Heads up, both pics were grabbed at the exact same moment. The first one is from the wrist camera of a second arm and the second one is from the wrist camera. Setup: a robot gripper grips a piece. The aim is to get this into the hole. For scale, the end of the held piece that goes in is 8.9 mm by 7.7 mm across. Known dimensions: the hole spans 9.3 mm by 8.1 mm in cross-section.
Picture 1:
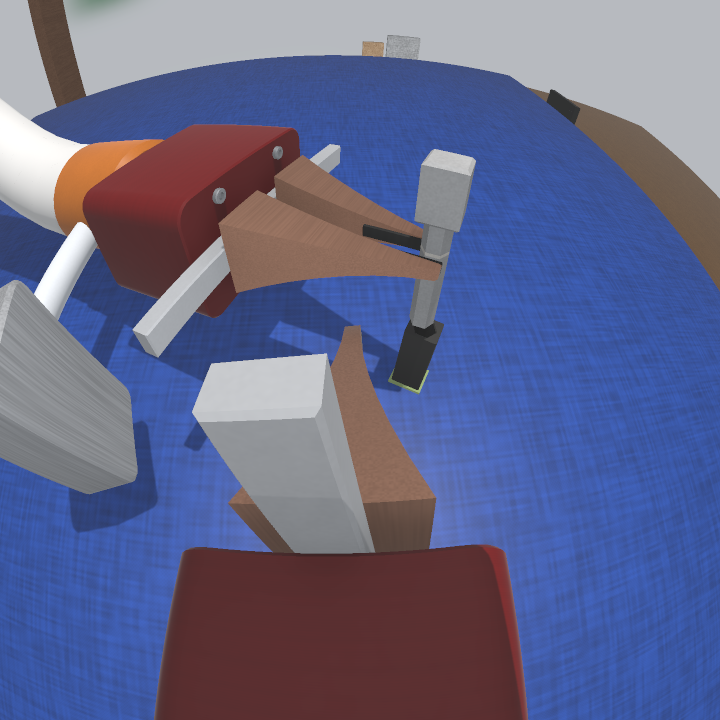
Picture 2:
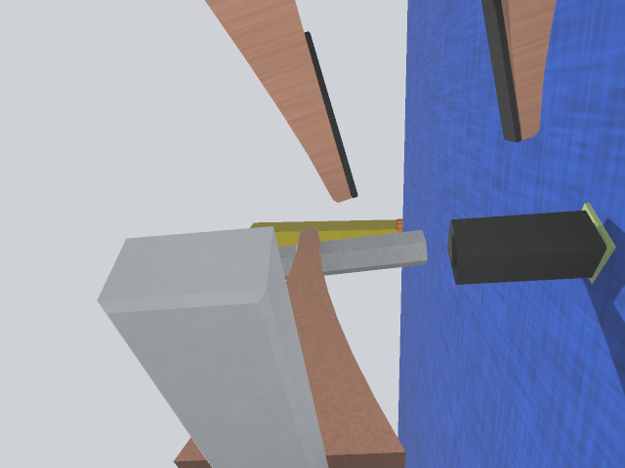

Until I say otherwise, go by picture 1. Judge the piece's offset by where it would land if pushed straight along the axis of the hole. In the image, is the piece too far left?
Yes

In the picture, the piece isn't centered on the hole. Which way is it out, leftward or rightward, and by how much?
Leftward, 2 mm

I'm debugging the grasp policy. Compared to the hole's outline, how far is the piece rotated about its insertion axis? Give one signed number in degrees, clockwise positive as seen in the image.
-4°

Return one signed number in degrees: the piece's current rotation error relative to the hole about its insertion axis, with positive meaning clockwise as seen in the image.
-4

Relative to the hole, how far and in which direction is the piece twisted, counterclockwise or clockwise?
It's twisted 4° counterclockwise.

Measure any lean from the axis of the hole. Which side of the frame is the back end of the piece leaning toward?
Left

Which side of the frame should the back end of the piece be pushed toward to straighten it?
Right

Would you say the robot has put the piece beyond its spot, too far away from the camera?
No

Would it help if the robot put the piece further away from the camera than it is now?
Yes
